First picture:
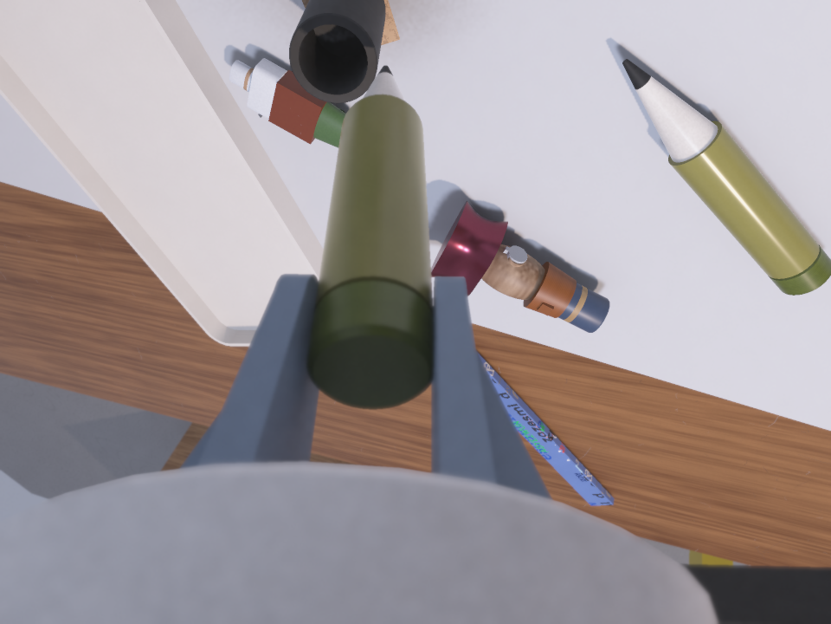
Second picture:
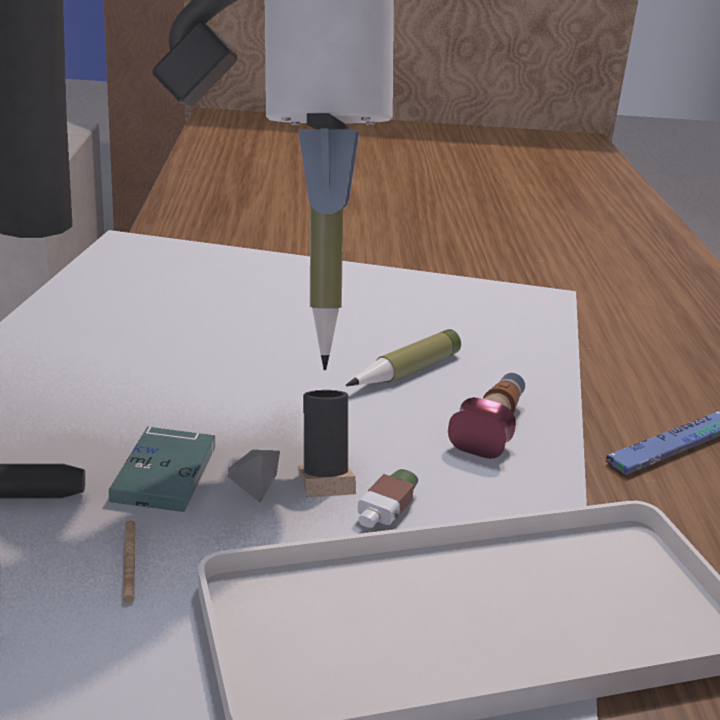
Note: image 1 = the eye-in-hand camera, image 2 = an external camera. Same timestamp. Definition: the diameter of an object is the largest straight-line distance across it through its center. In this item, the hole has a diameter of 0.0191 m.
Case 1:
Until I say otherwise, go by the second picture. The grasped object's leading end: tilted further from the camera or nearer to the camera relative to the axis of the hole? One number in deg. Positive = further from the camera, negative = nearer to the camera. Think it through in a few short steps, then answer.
If it were straight, the grasped object would be seen about 80° from end-on
It's seen about 81° from end-on
Its tail end leans 81 - 80 = 1° further from the camera, so its leading end points nearer to the camera
Answer: -1
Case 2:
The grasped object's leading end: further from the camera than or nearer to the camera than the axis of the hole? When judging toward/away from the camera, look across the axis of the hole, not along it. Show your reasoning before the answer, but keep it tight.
The second picture: leading end at [324, 370], hole at [325, 393]
The first picture: leading end at [385, 68], hole at [333, 61]
Let g be the gap along the axis, d the offset away from the second picture's camera, and s the offset to the right in the second picture
s ≈ -0.4 mm
In the second picture it looks 13.1 mm out along the axis: 0.98 g + 0.2 d = 13.1
In the first picture it looks 13.2 mm across the axis (right is positive): 0.88 d + 0.47 s = 13.2
Solving: g = 10.3 mm, d = 15.2 mm
Answer: further
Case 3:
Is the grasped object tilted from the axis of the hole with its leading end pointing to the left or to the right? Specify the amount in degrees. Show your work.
Leading end at [324, 370]
50 mm back along its center line: [326, 279]
If it were straight, that would be at [324, 279]
The difference has a component of 1.4 px to the right
At about 1.84 px/mm, that's 1.4 / 1.84 = 0.8 mm
Its tail end leans asin(0.8 / 50) = 1° that way, so its leading end points to the left
Answer: 1 degree left
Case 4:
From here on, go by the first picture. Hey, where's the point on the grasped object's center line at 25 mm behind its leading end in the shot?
[383, 112]
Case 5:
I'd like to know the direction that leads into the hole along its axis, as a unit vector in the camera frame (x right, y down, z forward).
[0.02, -0.69, 0.72]
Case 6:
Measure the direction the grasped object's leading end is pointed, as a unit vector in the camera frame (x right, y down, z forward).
[-0.02, -0.70, 0.71]
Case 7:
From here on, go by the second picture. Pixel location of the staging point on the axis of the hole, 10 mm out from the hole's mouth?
[325, 375]
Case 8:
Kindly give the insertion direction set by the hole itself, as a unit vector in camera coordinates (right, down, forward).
[0.00, 0.99, 0.17]
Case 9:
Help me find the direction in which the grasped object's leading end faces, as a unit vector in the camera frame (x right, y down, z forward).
[-0.02, 0.99, 0.13]
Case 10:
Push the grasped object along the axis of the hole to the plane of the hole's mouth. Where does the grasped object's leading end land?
[325, 388]
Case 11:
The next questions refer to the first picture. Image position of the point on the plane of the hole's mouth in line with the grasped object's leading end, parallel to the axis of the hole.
[387, 53]
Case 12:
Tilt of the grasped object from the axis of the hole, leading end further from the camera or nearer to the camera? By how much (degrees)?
0 degrees
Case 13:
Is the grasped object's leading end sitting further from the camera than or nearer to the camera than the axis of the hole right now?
nearer
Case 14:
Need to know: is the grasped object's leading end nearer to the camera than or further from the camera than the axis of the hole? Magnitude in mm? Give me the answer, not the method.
6.2 mm nearer
